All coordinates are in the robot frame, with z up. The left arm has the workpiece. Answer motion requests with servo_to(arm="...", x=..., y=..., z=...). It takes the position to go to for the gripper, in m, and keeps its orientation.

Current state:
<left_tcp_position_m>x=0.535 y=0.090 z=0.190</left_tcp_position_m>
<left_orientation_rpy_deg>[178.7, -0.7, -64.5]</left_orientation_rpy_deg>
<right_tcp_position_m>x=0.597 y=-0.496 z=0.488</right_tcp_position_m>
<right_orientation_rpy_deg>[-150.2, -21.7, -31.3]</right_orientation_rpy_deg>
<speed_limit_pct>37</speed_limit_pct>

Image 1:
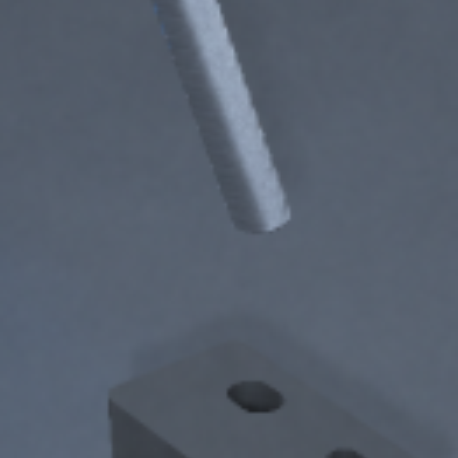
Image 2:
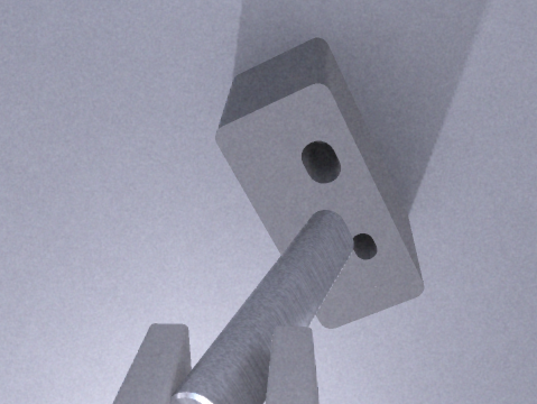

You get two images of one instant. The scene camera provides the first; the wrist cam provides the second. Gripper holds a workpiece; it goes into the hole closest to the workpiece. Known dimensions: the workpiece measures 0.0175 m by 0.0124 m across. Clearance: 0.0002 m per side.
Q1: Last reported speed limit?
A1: 37%
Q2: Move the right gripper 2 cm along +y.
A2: servo_to(arm="right", x=0.597, y=-0.476, z=0.488)
